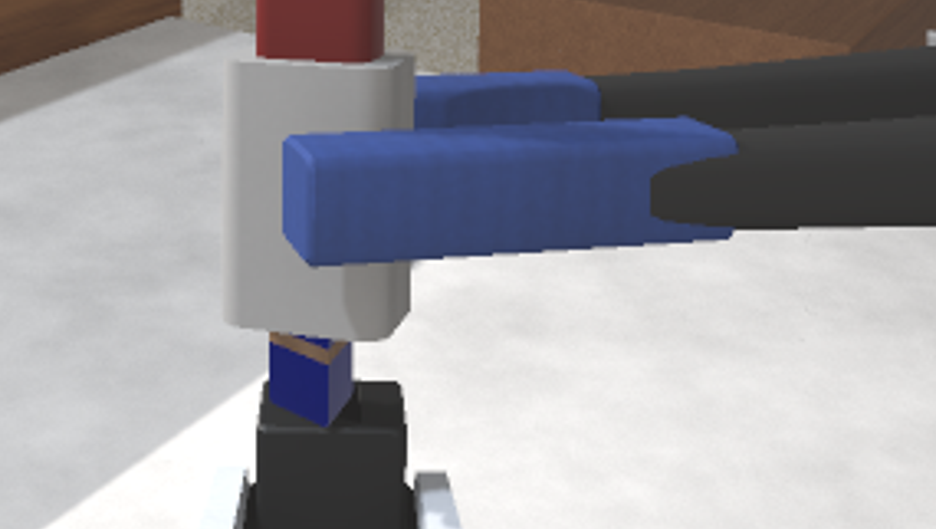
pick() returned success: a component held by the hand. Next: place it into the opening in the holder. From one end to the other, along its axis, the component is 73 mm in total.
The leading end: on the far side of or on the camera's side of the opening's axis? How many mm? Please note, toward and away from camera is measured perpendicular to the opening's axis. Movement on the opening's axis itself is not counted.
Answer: 2.1 mm to the camera's side
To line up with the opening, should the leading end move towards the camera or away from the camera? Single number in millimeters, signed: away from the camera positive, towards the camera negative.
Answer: 2.1
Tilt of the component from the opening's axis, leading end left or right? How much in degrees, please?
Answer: 0°
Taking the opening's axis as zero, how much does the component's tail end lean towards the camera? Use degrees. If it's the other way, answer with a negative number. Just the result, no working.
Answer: 0
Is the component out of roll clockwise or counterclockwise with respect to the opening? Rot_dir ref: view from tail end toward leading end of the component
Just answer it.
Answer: Clockwise
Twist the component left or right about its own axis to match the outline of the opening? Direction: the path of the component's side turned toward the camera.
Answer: Right
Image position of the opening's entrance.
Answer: (332, 402)
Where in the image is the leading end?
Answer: (316, 409)
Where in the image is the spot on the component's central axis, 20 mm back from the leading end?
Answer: (318, 214)
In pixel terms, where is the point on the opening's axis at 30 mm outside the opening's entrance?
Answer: (335, 112)
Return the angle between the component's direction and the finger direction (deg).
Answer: 90
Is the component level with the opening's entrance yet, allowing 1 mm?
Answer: Yes
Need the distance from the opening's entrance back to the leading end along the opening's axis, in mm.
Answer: 0.1
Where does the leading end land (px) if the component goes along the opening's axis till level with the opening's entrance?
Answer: (316, 410)
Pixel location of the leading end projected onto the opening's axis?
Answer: (332, 401)
